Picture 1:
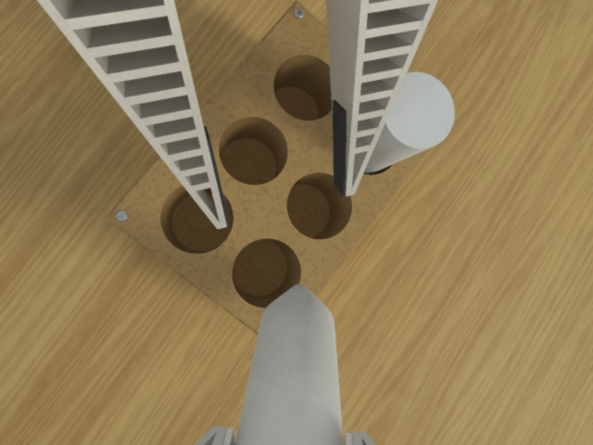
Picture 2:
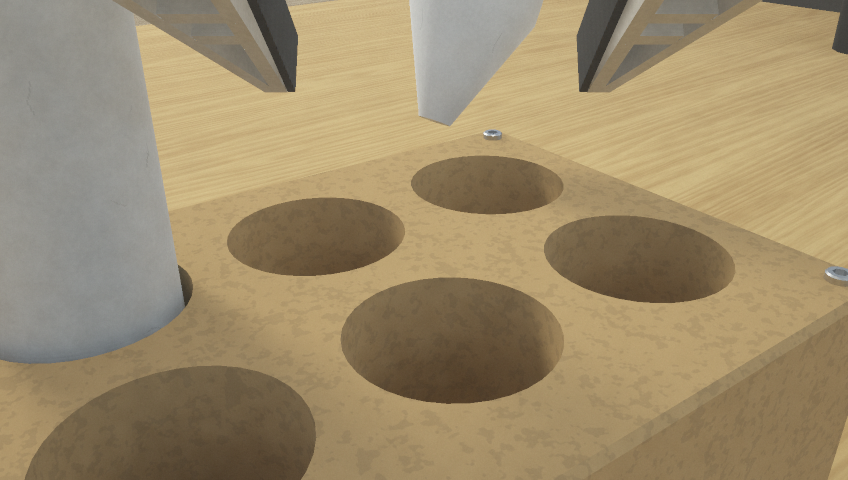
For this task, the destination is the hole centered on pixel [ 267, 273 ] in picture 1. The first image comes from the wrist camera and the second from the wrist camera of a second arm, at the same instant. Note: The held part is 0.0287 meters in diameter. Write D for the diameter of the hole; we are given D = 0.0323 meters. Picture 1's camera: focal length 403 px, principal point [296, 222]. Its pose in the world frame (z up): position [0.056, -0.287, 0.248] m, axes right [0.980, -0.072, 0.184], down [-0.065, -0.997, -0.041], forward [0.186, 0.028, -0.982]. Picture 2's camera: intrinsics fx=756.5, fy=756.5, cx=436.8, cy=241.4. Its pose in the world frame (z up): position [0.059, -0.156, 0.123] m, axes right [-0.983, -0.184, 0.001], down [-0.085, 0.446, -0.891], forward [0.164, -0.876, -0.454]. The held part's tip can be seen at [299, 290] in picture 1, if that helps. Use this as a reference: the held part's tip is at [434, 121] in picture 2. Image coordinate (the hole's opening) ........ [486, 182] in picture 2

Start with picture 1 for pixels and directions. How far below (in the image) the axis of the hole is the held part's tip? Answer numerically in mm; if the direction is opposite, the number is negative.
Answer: 7.2
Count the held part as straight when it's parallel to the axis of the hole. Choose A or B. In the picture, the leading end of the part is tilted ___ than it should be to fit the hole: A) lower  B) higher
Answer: B
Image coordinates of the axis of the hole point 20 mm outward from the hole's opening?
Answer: [272, 277]
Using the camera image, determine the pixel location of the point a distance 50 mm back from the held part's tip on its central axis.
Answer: [294, 371]
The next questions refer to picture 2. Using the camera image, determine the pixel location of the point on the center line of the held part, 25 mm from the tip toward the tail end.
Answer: [470, 9]
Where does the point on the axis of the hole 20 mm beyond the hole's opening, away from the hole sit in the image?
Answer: [490, 89]
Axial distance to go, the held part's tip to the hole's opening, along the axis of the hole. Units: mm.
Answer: 10.1 mm
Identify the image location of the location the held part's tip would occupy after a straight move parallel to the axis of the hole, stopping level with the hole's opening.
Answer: [434, 164]
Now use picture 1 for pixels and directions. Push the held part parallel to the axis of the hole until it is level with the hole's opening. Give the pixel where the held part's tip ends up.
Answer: [295, 288]
